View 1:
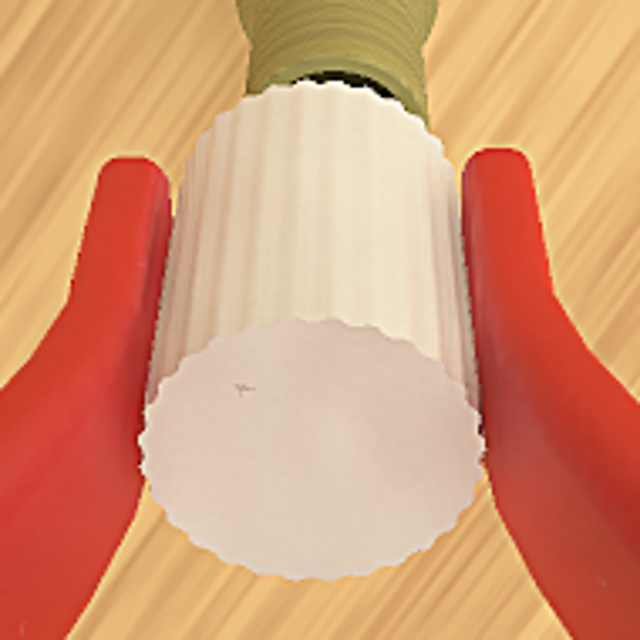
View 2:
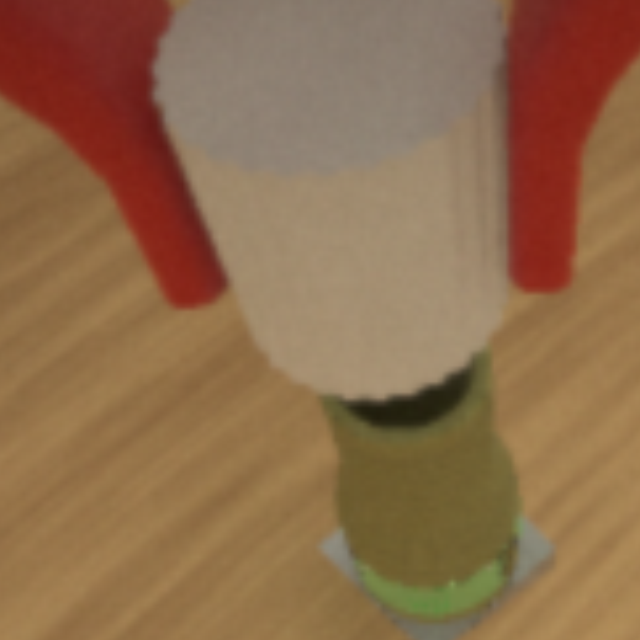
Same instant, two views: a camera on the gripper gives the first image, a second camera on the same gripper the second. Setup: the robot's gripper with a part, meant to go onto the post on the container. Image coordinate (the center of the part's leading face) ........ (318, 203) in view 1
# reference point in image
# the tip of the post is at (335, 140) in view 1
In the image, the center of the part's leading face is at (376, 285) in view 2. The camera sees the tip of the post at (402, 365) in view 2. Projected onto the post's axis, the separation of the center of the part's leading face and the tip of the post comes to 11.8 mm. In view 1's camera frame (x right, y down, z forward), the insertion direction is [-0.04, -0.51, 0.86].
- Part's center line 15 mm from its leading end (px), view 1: (315, 320)
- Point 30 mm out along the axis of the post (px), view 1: (332, 363)
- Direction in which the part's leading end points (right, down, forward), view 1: [-0.04, -0.51, 0.86]
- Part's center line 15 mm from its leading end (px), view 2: (354, 176)
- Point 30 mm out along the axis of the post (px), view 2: (364, 162)
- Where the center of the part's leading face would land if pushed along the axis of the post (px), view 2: (390, 353)
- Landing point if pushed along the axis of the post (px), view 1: (320, 127)
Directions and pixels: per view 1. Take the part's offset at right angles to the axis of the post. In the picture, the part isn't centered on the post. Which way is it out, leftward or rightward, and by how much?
Leftward, 1 mm
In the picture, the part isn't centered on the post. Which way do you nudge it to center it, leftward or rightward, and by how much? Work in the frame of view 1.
Rightward, 1 mm
